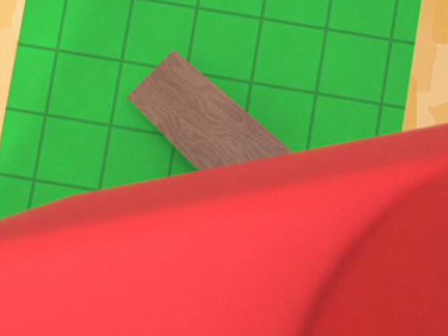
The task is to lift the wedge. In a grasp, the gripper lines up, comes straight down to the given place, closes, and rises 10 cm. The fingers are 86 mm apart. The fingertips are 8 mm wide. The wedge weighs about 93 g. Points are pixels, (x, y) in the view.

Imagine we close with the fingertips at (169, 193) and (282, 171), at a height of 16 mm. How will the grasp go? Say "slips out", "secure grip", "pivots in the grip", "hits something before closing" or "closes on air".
slips out
